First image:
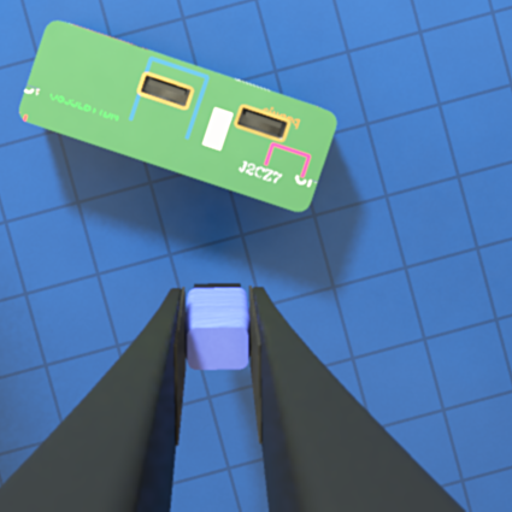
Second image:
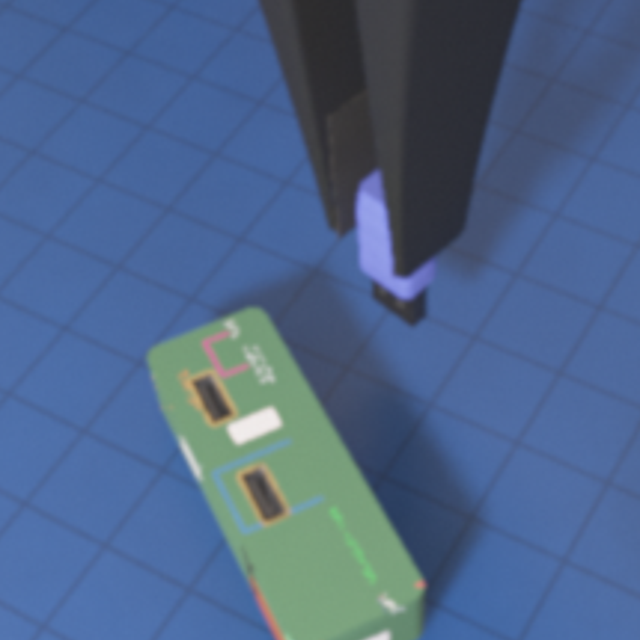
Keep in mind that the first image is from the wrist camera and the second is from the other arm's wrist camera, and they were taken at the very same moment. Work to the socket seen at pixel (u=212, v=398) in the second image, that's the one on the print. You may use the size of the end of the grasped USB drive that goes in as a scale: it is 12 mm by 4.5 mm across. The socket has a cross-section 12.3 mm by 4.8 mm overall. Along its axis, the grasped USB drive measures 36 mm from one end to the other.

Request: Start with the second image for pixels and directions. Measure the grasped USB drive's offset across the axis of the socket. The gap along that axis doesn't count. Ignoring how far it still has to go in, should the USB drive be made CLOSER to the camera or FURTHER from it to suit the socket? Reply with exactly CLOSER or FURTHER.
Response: CLOSER

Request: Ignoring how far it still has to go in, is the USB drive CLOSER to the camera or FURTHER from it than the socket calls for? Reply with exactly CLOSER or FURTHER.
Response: FURTHER

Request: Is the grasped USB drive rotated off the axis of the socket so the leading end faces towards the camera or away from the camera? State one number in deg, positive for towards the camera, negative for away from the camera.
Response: 0

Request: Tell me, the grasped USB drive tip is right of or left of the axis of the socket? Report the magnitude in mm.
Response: right, 41.3 mm

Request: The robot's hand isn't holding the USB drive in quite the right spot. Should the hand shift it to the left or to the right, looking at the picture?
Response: It should shift it to the left.

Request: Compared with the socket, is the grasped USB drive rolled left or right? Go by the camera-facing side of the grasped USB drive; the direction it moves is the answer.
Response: right

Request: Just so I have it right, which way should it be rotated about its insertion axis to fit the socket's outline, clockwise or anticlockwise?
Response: Clockwise
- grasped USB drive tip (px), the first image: (217, 291)
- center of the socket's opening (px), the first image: (262, 123)
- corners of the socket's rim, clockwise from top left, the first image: (242, 106), (288, 122), (282, 139), (236, 124)
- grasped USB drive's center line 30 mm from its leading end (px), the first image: (217, 337)
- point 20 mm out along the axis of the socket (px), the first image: (268, 130)
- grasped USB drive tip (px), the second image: (399, 308)
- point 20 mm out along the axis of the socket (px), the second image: (198, 339)
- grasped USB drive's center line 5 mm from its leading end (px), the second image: (398, 293)
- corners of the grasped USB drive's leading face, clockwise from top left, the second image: (371, 299), (386, 287), (427, 316), (412, 329)
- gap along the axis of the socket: 0.1 mm
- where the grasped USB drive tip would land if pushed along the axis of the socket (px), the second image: (399, 308)
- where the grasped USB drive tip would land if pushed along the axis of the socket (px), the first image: (217, 291)
